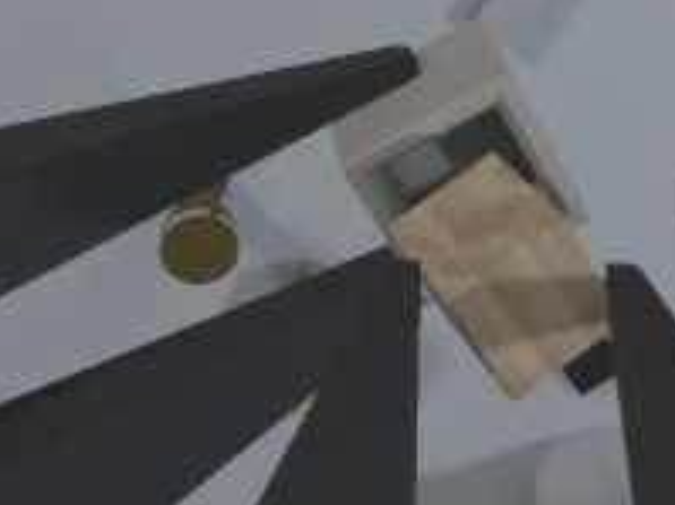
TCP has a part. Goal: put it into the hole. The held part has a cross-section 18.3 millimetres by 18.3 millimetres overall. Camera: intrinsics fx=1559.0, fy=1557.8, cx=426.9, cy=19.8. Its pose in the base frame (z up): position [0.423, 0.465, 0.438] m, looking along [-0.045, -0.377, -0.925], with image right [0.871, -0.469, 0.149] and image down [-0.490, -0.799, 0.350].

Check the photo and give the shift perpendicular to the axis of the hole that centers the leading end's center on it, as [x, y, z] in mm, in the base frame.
[2.5, 3.6, 0.0]

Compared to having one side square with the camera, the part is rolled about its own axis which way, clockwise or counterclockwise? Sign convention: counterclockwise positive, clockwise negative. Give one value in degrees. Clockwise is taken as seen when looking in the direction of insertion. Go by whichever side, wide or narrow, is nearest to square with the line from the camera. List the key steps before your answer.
Across its leading end, its midline runs from [417, 274] to [522, 199]
Square to the camera, that would run from [423, 281] to [516, 192]
So it's rolled about 9° clockwise
Final answer: -9

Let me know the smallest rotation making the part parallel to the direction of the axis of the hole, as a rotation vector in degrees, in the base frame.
[0, -12, 0]

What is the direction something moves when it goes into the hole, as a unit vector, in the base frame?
[0.00, 0.00, -1.00]

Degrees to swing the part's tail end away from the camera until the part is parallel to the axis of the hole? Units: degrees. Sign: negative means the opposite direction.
2

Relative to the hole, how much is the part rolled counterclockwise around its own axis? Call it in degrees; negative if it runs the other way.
1

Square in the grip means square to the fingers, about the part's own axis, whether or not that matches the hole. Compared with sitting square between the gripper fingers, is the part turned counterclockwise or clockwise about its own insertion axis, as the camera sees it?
Counterclockwise

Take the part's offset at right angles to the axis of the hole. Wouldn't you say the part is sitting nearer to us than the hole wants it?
No

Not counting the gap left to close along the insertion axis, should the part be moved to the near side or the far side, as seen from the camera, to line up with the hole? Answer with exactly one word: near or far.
near

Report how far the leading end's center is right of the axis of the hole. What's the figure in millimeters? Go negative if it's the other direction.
-1.9

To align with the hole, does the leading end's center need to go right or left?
Right

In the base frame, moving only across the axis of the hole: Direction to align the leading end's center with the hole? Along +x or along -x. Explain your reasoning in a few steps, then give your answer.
Move right ≈ 1.9 mm, along [0.98, -0.17, 0.00]
Move farther from the camera ≈ -3.9 mm, along [-0.17, -0.98, 0.00]
x: 1.9 × 0.98 + -3.9 × -0.17 = 2.5 mm
Final answer: +x
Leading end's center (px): [470, 236]
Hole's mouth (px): [468, 195]
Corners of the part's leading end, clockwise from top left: [385, 227], [492, 151], [550, 246], [448, 320]
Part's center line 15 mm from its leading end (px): [509, 279]
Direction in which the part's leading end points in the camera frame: [-0.32, -0.25, 0.91]
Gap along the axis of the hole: 4.5 mm
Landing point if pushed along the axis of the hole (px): [464, 222]
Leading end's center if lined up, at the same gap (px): [474, 209]
